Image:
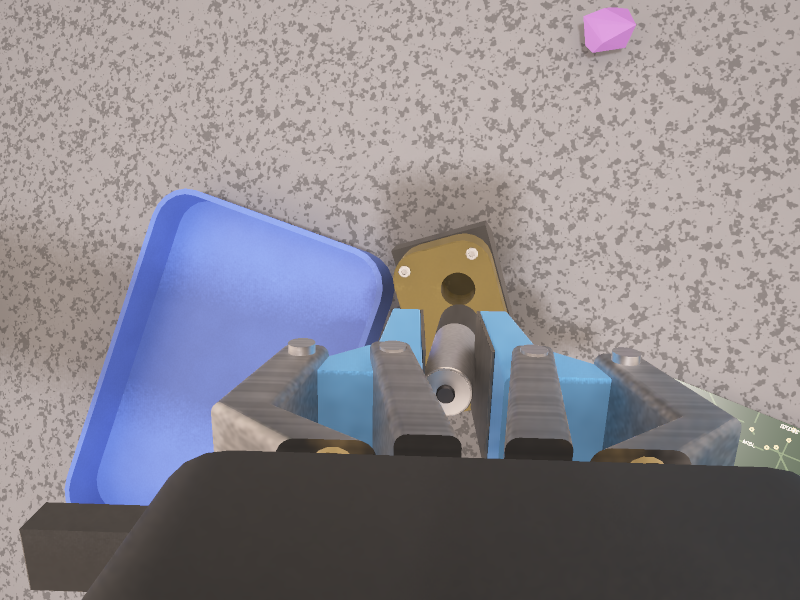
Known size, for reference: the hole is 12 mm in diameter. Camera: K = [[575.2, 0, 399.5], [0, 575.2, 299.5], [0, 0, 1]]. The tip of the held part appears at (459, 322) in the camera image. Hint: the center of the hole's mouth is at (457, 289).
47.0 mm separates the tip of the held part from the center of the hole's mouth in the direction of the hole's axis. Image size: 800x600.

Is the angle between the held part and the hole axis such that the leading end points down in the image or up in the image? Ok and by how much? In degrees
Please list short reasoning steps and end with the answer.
Leading end at (459, 322)
30 mm back along its center line: (451, 365)
If it were straight, that would be at (451, 365)
The difference has a component of 0.0 px down in the image
At about 4.28 px/mm, that's 0.0 / 4.28 = 0.0 mm
Its rear end leans asin(0.0 / 30) = 0° that way
So: 0°

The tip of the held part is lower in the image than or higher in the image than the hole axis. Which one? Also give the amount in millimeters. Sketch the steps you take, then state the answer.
Leading end at (459, 322), hole at (457, 289)
Gap along the axis ≈ 47.0 mm
Pushed straight in, it lands at (467, 280)
Its miss has a component of 9.2 px up in the image
Scale that way ≈ 2.8 px/mm
Offset = 9.2 / 2.8 = 3.3 mm
So: higher, 3.3 mm
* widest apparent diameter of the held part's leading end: 38 px
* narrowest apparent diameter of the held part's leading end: 36 px
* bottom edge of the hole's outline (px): (457, 305)
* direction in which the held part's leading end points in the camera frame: [0.16, -0.27, 0.95]
